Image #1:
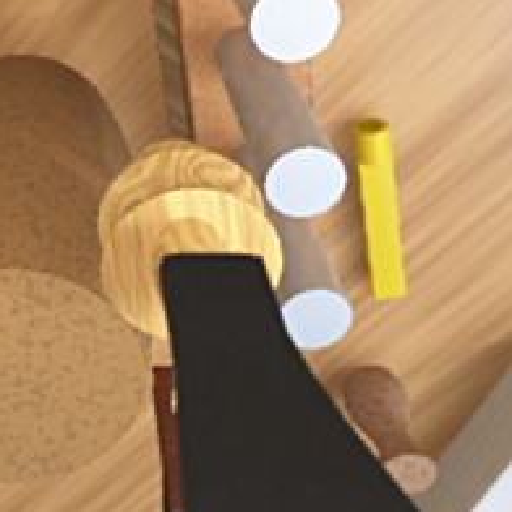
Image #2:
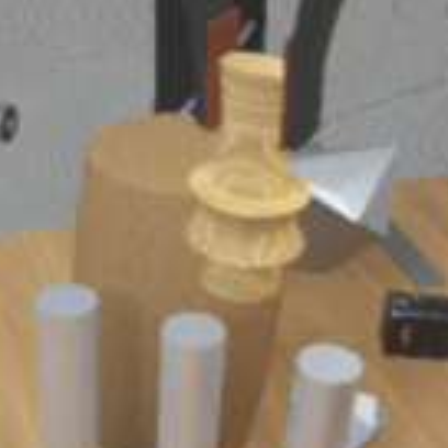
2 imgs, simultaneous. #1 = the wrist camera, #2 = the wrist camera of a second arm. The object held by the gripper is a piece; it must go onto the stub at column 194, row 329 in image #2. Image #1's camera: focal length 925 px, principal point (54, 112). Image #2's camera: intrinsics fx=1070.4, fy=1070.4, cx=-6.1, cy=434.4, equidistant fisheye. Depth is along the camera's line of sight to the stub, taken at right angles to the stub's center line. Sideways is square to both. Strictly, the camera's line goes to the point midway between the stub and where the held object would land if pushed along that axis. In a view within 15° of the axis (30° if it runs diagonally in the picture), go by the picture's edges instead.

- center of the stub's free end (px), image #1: (305, 182)
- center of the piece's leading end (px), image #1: (172, 186)
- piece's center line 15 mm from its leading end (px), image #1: (182, 227)
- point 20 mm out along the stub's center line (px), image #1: (333, 241)
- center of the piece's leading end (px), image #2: (240, 280)
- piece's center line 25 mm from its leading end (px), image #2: (248, 195)
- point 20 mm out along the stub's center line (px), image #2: (197, 258)
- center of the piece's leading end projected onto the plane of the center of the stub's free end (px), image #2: (239, 282)
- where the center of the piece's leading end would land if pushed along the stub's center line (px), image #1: (172, 185)

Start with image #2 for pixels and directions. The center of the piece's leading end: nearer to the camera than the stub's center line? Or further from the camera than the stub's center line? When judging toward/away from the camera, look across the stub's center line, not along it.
further

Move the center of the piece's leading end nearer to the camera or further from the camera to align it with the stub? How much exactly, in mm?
nearer, 23.6 mm
